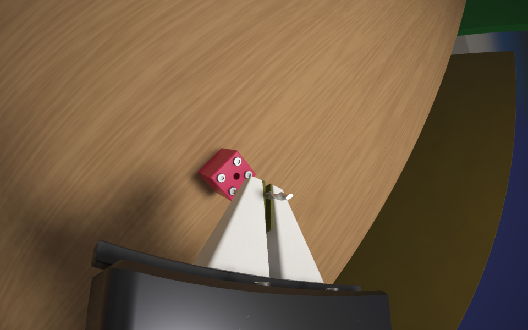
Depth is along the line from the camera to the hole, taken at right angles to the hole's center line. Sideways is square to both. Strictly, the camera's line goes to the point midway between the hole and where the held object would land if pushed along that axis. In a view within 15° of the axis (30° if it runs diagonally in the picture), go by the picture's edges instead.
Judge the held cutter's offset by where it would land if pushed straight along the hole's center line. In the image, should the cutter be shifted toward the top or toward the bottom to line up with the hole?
Toward the top
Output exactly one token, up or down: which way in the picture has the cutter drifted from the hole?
down
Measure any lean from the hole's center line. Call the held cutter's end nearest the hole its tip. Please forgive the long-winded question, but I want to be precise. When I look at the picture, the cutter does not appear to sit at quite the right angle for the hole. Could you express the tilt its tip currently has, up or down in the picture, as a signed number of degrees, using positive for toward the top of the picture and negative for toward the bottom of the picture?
-8.3°
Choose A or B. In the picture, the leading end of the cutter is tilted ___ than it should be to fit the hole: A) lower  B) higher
A
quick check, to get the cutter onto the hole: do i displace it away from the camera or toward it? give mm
away from the camera, 19.0 mm
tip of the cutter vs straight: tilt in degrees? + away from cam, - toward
+7.2°
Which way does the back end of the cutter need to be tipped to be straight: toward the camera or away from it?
The back end needs to be tipped away from the camera.
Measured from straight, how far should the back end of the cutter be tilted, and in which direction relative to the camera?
7.2°, away from the camera
